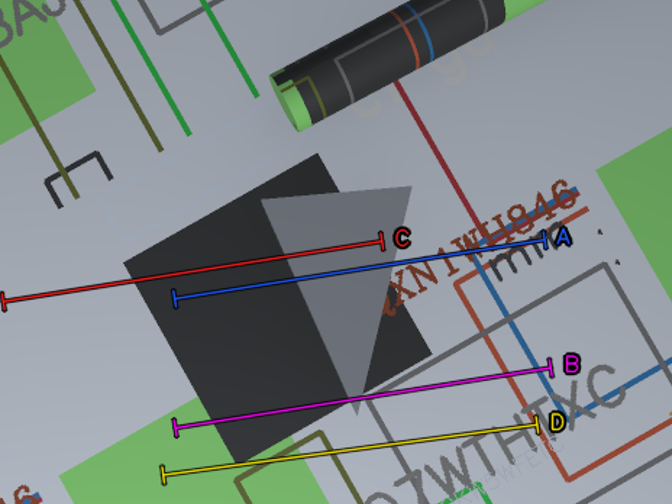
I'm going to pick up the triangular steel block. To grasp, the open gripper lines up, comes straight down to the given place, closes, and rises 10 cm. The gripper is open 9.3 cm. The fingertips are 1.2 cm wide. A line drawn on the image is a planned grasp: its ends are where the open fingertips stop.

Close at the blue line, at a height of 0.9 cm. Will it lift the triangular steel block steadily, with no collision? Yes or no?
Yes
